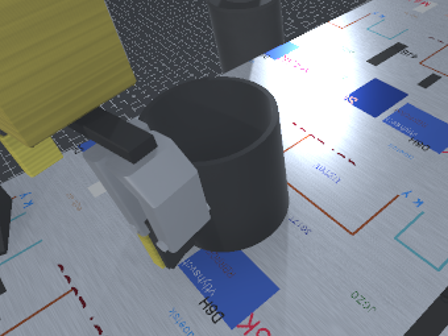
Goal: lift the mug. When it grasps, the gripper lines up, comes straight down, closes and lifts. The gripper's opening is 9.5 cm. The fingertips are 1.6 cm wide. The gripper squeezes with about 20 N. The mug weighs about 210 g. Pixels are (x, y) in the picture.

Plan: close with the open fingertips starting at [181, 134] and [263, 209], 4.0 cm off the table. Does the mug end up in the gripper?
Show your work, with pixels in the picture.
Way in: clear.
The fingers overlap it by 4.0 cm from their tips.
Width at the pads: 8.2 cm
Once gripped, the pads press on it head-on.
Weight: about 210 g
Center of mass: [218, 177], 0.3 cm horizontally from the middle of where it's gripped
The pads can hold that.
Answer: Yes
